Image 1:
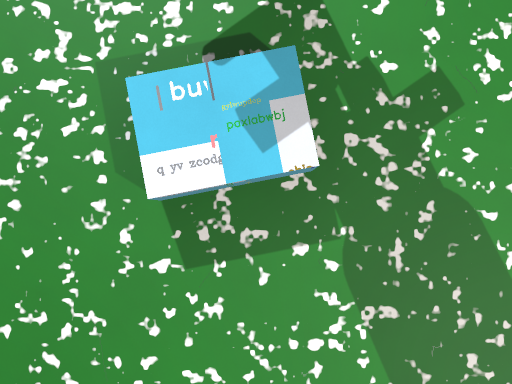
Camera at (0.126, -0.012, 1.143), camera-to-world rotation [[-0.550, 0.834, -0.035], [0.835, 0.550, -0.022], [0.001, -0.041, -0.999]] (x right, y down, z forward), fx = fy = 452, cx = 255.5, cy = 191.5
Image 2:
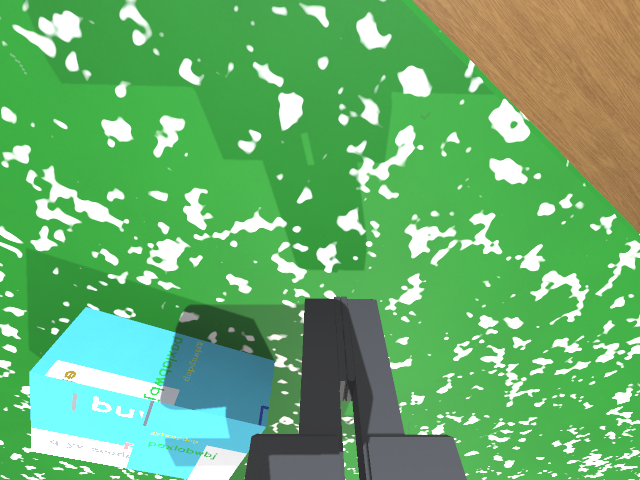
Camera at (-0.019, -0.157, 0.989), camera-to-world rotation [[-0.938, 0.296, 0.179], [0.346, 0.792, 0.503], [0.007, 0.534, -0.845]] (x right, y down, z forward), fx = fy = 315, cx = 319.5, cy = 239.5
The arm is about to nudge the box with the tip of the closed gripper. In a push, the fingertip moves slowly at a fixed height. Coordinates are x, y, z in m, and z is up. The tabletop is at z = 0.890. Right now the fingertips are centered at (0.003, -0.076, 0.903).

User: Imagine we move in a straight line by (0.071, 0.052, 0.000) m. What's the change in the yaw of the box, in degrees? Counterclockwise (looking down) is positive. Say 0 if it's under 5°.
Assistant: -36

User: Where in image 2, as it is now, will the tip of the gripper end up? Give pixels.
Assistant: (236, 415)

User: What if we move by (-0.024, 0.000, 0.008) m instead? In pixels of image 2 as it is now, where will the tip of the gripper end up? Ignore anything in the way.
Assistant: (407, 306)

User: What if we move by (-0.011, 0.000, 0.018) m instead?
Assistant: (375, 337)

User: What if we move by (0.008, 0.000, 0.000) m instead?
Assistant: (318, 311)
